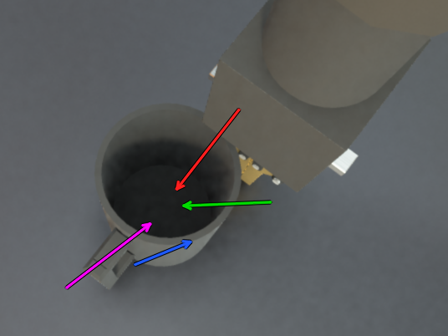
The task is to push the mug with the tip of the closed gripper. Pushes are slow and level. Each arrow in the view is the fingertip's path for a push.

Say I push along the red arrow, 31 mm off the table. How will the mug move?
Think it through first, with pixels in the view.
The push goes from (238, 109) to (176, 189).
In the view, it goes mostly down.
The center of mass is at (157, 206).
The push's line passes through the center of mass.
Pushing down, through the center of mass, slides it with almost no turn.
Answer: It slides along with almost no turn.
